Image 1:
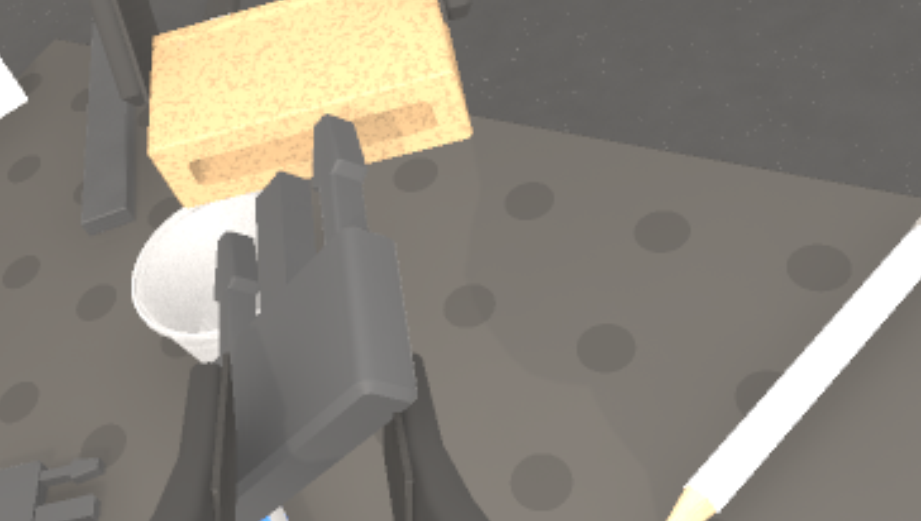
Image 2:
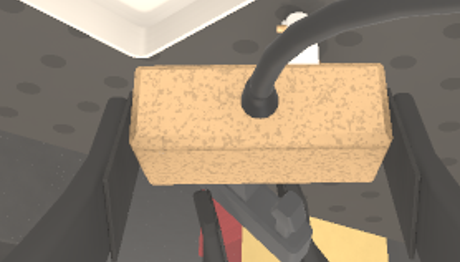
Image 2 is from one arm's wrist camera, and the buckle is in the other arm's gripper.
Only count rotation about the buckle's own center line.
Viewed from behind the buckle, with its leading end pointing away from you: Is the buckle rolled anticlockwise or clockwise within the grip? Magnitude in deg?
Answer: 32 degrees clockwise

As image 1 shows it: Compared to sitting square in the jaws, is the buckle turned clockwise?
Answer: Yes

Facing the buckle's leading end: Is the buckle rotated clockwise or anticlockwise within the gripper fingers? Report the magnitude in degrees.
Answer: 32 degrees anticlockwise
